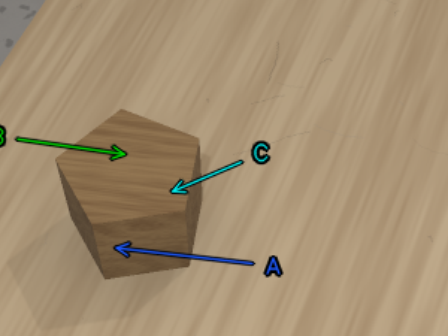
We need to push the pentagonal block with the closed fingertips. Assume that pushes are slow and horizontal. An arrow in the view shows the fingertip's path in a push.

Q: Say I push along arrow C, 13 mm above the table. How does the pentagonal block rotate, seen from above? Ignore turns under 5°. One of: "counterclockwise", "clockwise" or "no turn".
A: no turn
